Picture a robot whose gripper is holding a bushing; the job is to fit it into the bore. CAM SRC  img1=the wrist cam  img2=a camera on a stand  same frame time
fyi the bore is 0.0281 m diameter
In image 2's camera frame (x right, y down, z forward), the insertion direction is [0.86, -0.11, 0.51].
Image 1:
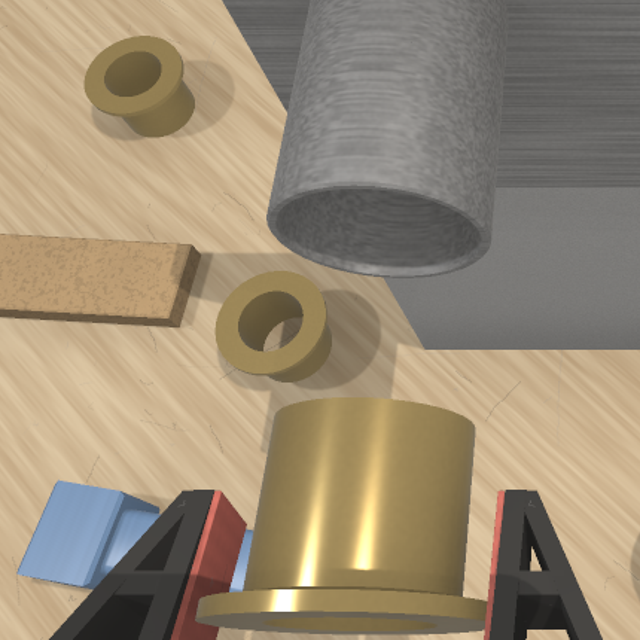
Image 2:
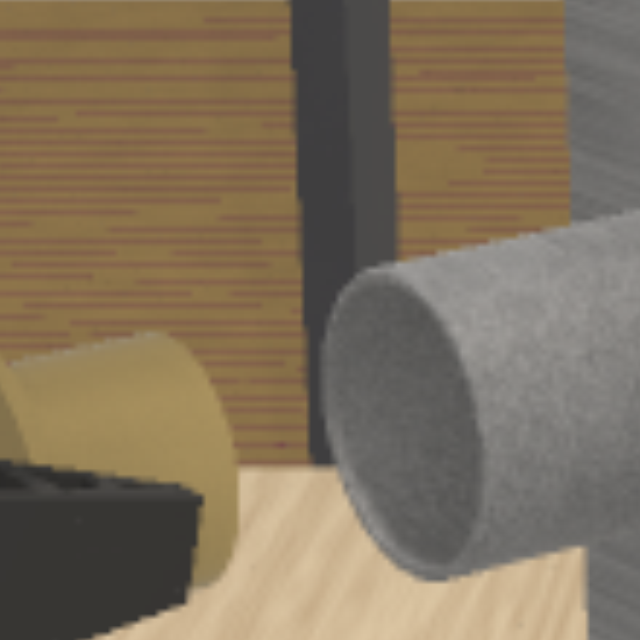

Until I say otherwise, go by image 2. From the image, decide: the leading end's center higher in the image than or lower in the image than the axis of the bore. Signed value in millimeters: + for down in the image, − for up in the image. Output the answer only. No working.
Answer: -1.7
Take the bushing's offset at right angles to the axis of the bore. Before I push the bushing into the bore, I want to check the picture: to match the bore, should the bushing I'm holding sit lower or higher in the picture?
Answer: lower
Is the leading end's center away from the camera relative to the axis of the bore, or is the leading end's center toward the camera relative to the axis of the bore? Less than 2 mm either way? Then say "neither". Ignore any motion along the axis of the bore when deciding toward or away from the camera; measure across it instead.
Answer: Toward
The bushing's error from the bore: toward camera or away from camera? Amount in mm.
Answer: Toward camera, 4.6 mm.
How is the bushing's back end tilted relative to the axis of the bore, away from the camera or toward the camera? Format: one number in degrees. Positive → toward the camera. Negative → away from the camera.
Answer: 0
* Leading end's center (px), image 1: [376, 425]
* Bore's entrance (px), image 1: [381, 236]
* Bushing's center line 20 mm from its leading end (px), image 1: [354, 601]
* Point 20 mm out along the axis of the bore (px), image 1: [361, 375]
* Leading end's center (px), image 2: [174, 460]
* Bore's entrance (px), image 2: [401, 425]
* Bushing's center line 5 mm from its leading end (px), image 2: [127, 471]
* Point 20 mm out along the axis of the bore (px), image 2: [223, 467]
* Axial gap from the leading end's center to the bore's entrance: 27.3 mm
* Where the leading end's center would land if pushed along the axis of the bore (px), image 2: [420, 402]
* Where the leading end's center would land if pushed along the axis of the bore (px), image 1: [402, 226]
